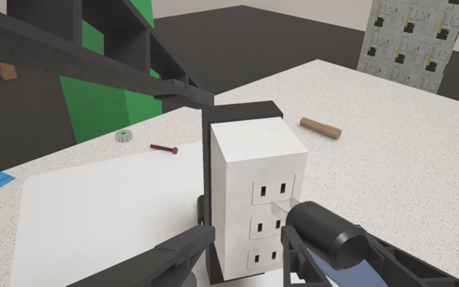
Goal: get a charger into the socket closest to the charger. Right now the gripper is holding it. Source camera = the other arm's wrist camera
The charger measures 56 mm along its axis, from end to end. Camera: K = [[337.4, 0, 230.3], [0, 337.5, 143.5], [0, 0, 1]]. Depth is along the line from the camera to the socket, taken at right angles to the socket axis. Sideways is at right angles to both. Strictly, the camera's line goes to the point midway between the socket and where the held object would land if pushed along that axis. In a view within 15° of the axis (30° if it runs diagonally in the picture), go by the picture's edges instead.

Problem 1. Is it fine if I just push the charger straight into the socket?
No. Tilt the charger's tail end 18° left and 12° away from the camera, pivoting on its leading end. Then push it straight in.
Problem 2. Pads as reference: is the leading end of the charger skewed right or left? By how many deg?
20° left
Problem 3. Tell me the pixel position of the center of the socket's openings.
(273, 189)
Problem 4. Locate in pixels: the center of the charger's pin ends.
(281, 204)
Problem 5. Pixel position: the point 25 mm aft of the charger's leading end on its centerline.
(308, 222)
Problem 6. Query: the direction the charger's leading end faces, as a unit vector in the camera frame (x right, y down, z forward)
[-0.42, -0.20, 0.88]
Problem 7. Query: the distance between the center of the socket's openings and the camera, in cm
20.9 cm
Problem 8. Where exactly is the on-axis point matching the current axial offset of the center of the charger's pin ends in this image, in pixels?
(281, 204)
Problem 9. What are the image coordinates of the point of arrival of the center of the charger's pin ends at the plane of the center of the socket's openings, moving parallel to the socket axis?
(273, 190)
